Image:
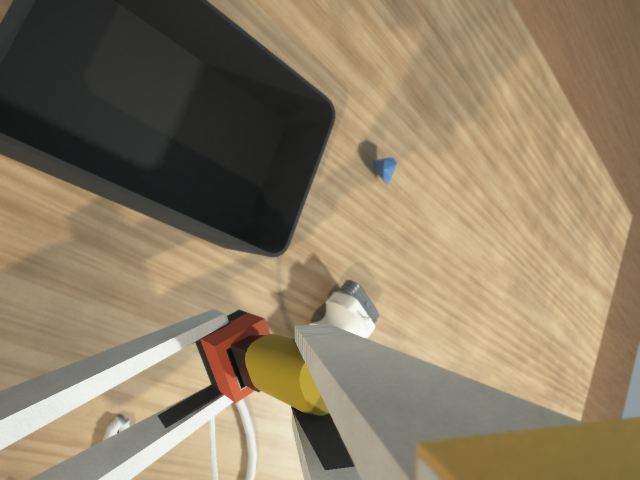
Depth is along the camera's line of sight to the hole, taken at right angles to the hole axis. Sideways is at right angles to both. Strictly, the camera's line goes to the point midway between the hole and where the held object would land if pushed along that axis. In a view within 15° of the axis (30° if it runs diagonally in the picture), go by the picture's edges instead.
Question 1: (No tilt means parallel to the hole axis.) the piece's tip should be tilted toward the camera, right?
yes
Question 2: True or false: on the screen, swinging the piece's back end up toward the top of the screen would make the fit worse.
True
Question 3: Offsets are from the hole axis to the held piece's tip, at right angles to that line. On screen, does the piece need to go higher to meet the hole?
No
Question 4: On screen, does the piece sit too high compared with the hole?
Yes
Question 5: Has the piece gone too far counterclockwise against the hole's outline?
No
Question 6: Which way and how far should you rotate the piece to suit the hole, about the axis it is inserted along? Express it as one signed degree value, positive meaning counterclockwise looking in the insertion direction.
+3°
